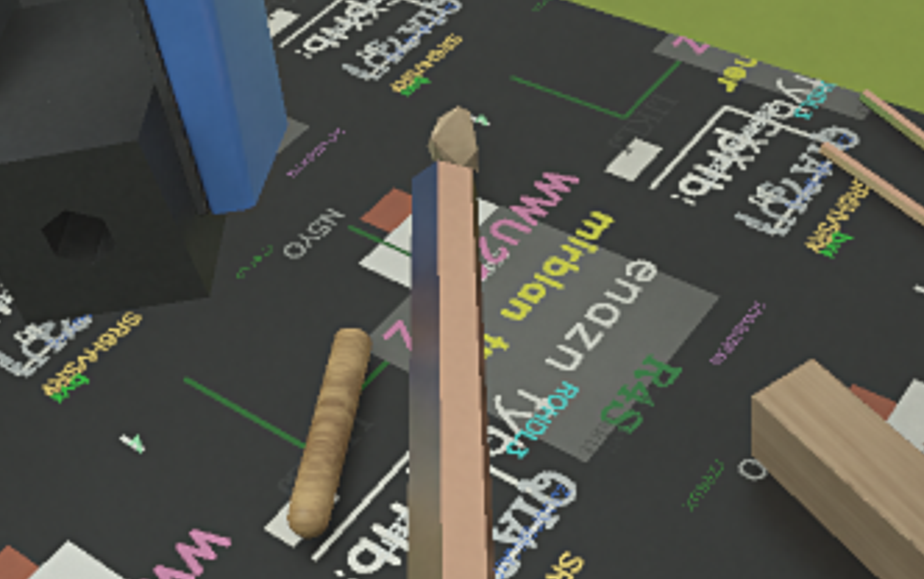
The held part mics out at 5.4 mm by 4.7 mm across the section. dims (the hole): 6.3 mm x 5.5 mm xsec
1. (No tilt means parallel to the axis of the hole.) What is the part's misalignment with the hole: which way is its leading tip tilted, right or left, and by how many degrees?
Left, 1.6 degrees
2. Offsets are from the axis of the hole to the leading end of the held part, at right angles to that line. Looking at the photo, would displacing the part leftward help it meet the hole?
Yes
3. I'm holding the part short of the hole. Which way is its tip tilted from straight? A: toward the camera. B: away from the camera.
B
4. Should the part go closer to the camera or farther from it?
Farther
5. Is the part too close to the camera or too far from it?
Too close
